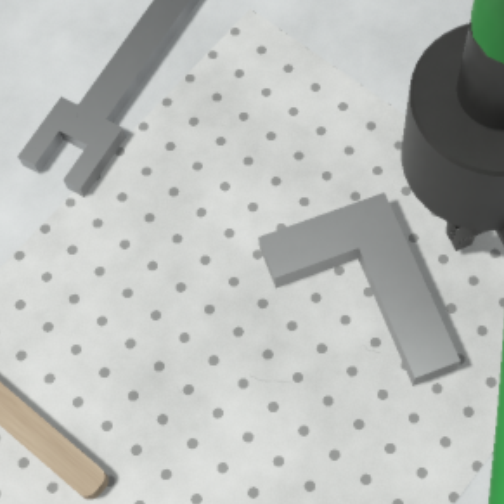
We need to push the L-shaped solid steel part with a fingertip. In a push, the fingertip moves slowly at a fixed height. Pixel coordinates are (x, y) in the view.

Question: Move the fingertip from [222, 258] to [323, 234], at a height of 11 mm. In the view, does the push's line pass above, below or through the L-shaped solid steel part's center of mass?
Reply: Above it

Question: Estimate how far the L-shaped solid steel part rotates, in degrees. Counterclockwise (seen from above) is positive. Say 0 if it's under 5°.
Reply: -15
